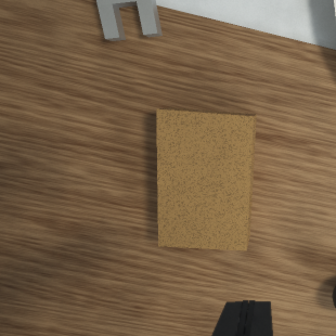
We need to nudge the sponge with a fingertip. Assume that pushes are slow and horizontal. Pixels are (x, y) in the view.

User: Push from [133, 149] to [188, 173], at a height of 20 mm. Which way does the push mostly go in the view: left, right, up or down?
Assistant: right

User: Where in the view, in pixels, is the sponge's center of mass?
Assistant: [208, 179]

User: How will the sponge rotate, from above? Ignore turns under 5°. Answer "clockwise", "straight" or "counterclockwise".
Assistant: straight
